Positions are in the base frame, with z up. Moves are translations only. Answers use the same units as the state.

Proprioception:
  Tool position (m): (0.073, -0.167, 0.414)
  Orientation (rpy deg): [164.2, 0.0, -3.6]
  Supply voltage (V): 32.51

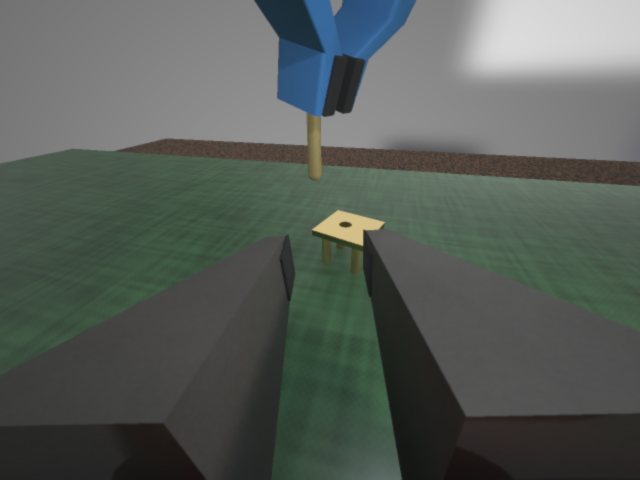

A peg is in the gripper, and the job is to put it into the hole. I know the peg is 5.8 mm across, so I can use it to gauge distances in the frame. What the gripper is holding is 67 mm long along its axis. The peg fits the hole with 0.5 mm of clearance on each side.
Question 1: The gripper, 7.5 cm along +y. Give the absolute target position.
(0.073, -0.092, 0.414)
